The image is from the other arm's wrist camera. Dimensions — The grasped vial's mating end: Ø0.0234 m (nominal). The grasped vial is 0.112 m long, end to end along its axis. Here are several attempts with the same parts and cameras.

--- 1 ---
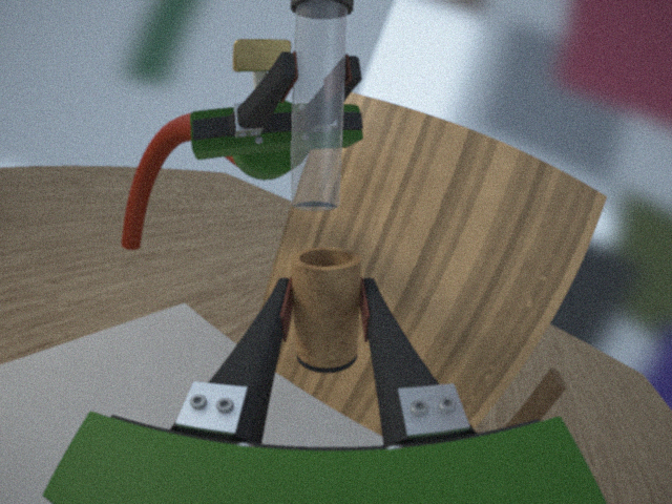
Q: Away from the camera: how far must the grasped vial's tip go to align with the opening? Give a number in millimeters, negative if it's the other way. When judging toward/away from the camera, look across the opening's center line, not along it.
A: -14.1
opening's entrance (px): (326, 257)
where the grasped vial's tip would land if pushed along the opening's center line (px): (315, 248)

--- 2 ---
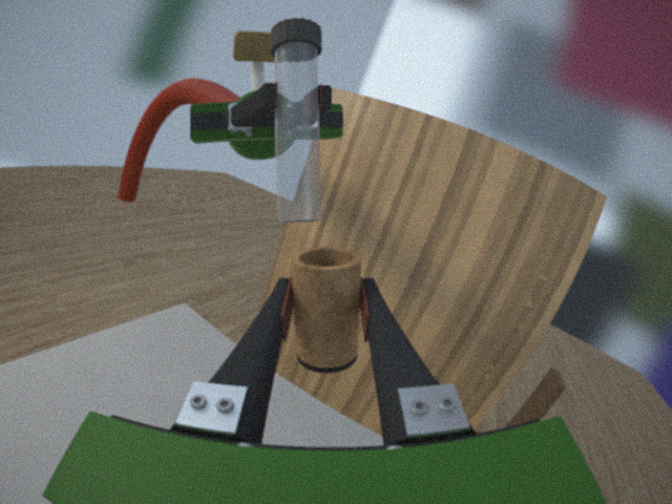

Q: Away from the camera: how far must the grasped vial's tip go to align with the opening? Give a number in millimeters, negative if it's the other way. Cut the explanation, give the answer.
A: -25.4
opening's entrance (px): (326, 257)
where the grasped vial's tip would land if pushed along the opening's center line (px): (300, 242)

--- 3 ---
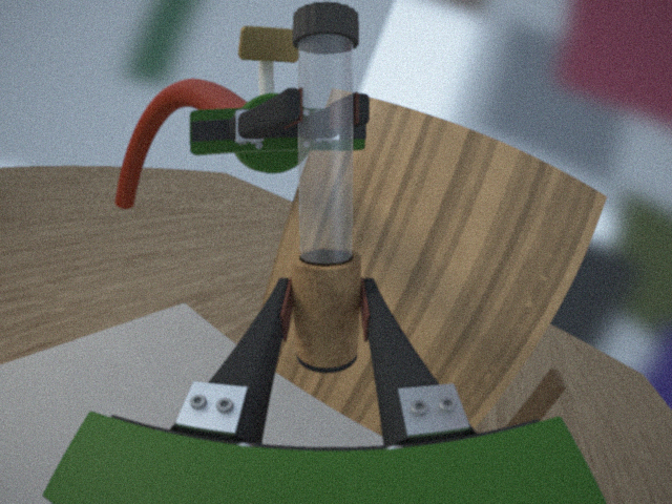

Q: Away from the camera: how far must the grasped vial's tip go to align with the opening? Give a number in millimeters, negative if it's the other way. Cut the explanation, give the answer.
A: 0.0
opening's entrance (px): (326, 257)
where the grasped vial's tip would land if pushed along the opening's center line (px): (326, 257)

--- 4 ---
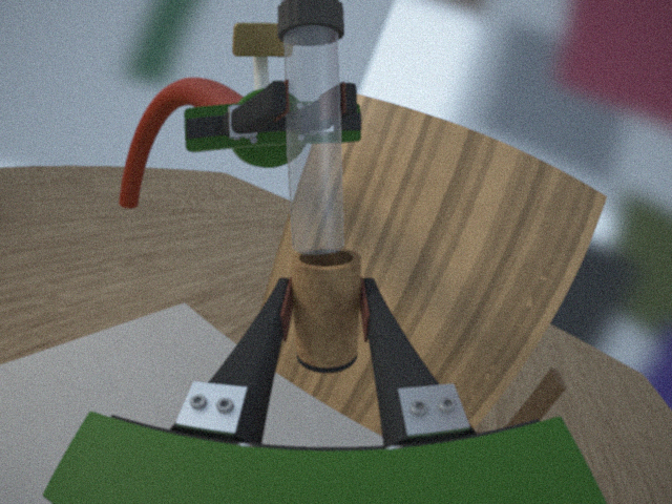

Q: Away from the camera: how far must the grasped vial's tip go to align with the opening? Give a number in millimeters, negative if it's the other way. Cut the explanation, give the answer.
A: -0.8
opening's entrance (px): (326, 257)
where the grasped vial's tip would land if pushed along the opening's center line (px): (318, 256)

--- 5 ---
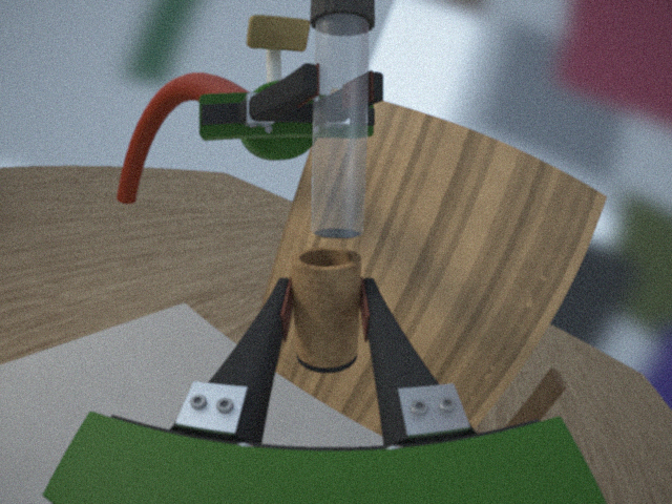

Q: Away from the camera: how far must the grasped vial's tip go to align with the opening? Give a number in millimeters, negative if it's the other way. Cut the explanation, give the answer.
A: -1.1
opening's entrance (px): (326, 257)
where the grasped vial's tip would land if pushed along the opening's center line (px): (337, 256)

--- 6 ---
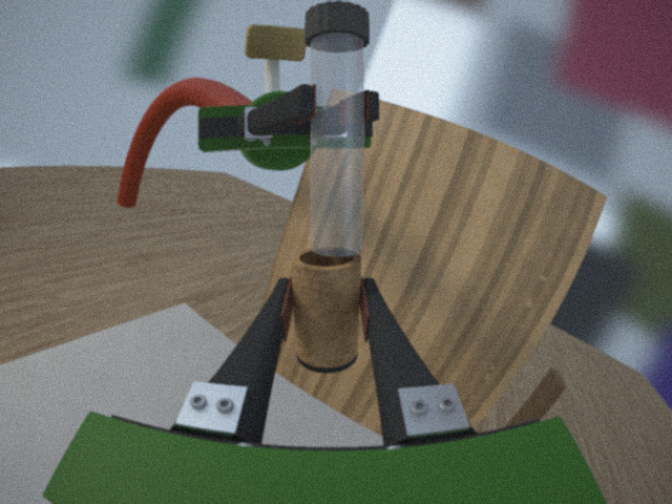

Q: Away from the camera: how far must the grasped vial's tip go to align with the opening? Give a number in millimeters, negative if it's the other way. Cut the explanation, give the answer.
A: -2.8
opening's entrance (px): (326, 257)
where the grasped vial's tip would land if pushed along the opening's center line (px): (336, 255)

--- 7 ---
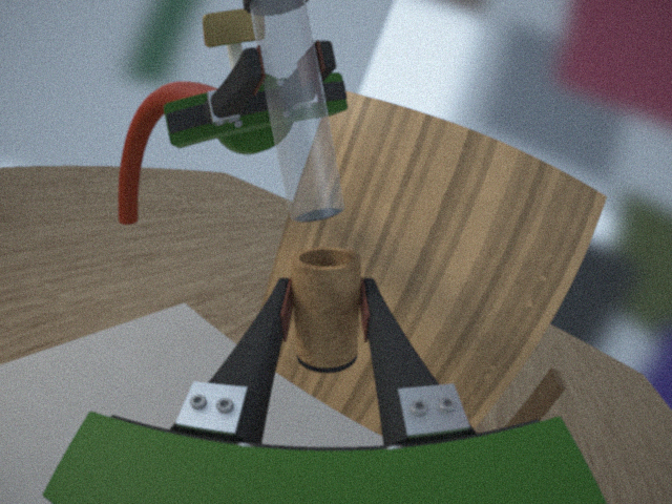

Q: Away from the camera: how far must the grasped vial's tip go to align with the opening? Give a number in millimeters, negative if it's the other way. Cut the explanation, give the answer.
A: 4.0
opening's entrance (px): (326, 257)
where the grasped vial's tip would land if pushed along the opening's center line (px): (318, 260)
